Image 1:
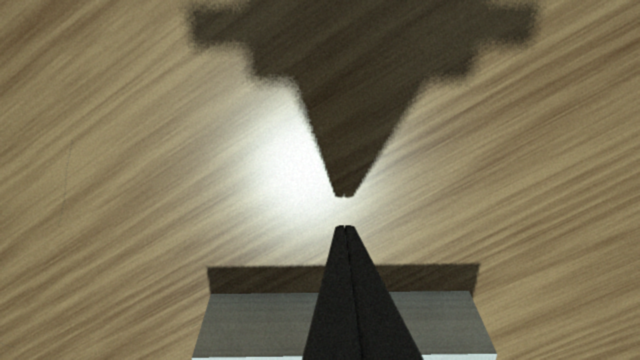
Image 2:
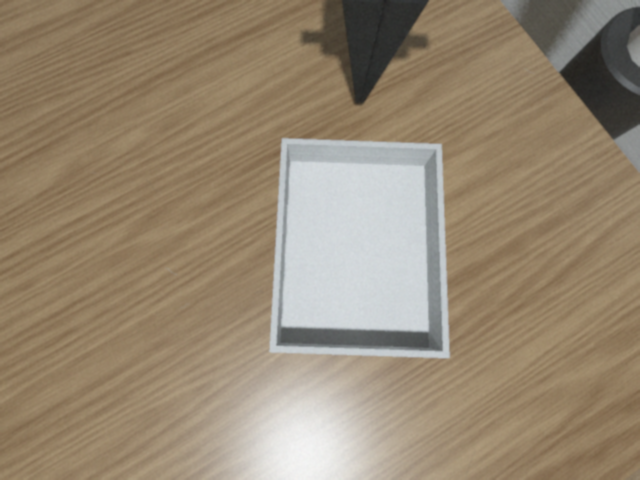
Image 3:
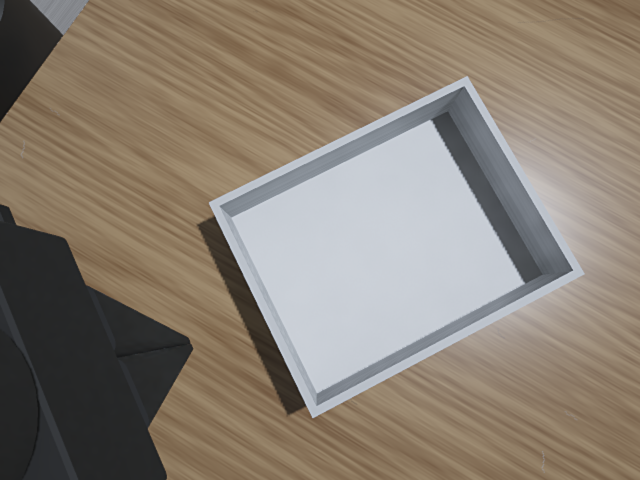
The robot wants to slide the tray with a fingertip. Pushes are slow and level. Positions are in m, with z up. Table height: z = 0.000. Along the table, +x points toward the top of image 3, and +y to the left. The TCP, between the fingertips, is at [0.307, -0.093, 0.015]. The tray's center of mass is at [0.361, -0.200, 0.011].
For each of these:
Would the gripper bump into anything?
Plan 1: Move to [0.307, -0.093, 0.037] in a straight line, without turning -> No.
